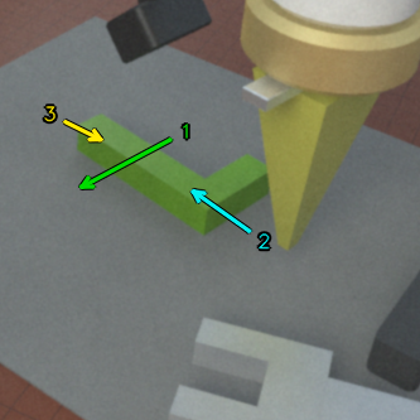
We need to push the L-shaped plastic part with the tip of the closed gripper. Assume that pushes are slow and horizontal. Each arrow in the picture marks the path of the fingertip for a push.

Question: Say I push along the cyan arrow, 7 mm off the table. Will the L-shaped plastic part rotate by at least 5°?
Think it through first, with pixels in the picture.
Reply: The push goes from [249, 231] to [193, 191].
In the picture, it goes mostly left.
The center of mass is at [172, 175].
The push's line passes through the center of mass.
Pushing left, through the center of mass, slides it with almost no turn.
Answer: No
